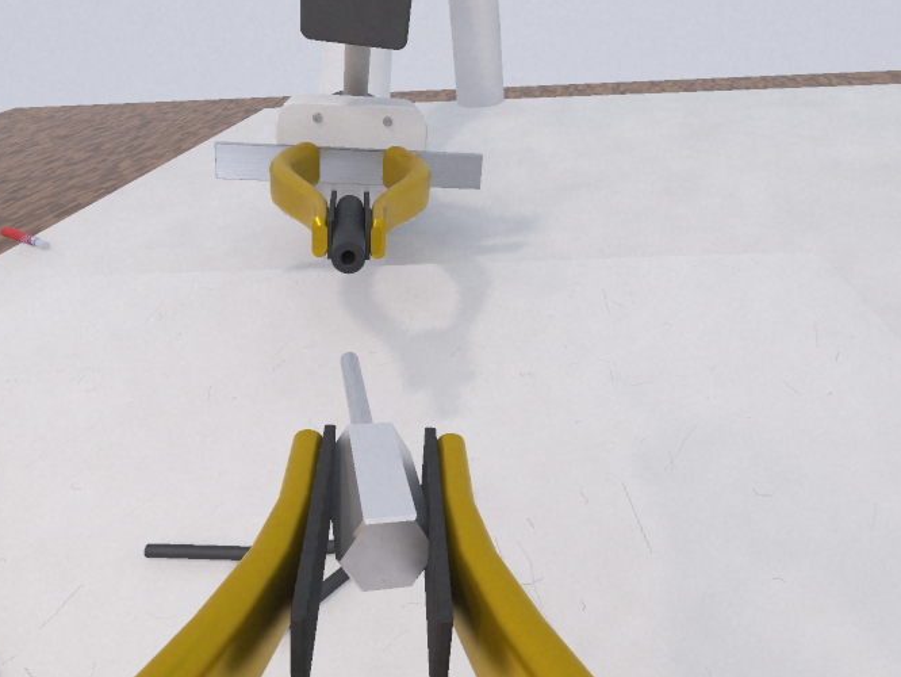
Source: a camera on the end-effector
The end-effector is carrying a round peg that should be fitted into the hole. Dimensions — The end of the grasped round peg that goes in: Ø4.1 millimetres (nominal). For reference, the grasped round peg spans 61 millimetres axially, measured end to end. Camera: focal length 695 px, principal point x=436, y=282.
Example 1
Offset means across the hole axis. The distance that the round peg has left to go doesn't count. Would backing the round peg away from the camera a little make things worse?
Yes
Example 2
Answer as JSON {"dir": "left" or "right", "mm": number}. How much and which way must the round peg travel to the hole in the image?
{"dir": "left", "mm": 1}
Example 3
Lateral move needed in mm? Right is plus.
-1 mm
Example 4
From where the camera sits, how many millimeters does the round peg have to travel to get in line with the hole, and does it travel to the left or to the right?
1 mm, to the left
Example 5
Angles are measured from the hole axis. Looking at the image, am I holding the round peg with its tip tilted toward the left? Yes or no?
Yes
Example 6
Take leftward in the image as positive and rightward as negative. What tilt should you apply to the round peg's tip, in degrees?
-6°
